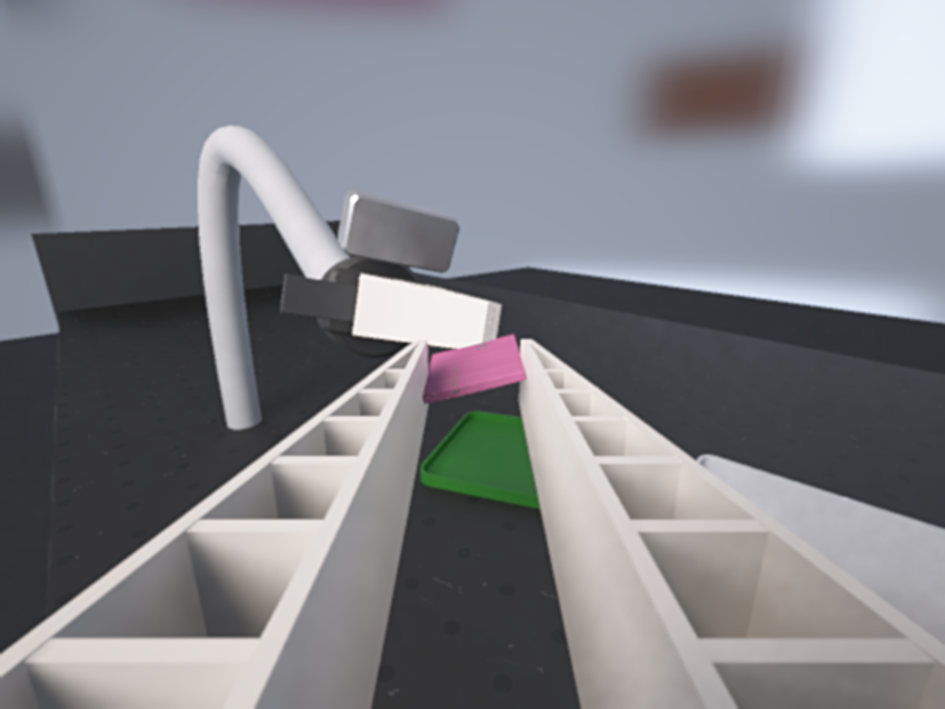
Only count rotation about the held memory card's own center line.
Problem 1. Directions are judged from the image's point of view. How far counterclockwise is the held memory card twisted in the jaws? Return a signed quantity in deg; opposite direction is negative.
14
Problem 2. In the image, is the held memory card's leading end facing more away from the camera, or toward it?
away
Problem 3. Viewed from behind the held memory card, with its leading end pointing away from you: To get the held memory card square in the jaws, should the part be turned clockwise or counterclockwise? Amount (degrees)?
clockwise, 14 degrees
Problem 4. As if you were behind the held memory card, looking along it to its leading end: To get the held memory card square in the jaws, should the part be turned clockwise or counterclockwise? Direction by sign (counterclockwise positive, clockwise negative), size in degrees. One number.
-14
